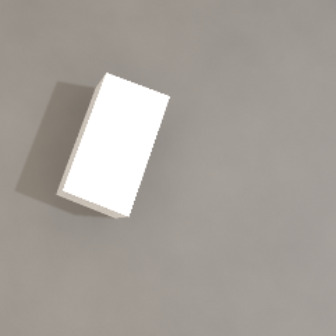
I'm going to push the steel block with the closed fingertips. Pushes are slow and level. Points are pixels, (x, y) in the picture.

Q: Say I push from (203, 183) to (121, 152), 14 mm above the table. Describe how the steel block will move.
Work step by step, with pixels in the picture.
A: In the picture, it goes mostly left.
The center of mass is at (110, 147).
The push's line passes through the center of mass.
Pushing left, through the center of mass, slides it with almost no turn.
Answer: It slides along with almost no turn.
